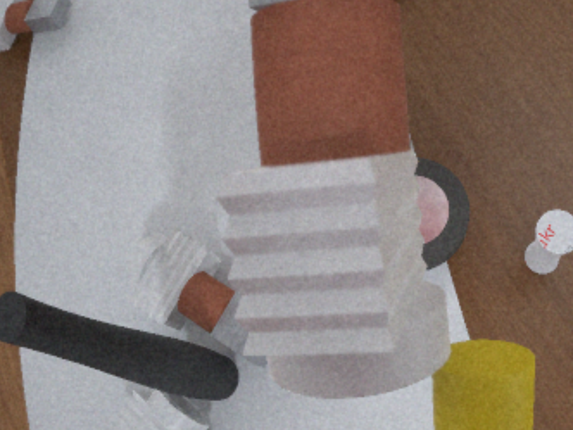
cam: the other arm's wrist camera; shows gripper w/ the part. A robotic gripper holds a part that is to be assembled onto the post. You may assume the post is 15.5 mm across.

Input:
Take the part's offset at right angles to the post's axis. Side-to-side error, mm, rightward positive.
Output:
-18.0 mm
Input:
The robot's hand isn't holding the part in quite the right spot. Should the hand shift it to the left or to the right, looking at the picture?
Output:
It should shift it to the right.
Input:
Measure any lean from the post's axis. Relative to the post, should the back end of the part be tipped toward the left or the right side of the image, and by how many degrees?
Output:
Toward the right side, 4 degrees
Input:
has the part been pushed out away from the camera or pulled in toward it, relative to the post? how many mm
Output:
pulled in toward the camera, 3.7 mm
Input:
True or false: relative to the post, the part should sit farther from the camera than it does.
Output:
True
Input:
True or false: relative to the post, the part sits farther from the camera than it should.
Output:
False
